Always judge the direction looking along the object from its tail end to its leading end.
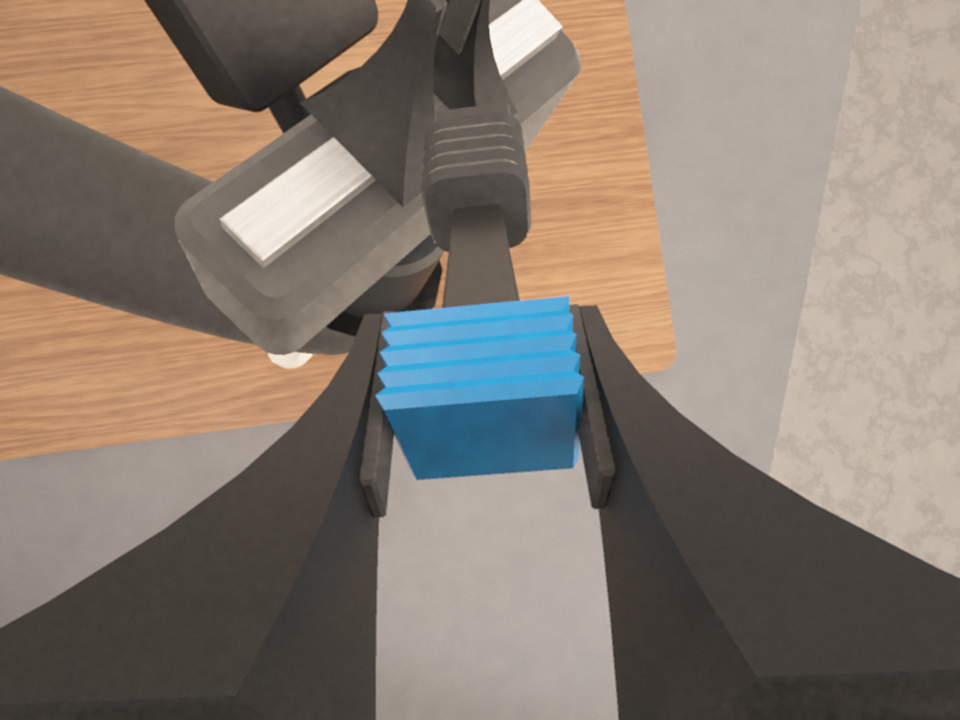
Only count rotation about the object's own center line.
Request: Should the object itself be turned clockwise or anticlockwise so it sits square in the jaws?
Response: Clockwise
